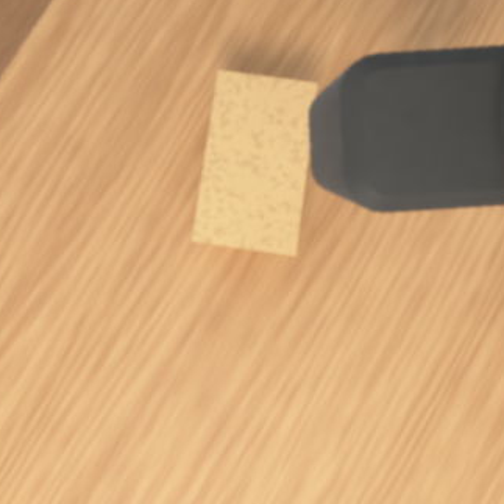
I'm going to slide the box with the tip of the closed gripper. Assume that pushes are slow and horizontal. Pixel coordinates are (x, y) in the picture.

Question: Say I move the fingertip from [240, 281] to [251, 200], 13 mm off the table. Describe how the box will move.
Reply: It slides along with almost no turn.

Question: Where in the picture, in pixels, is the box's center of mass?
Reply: [256, 164]
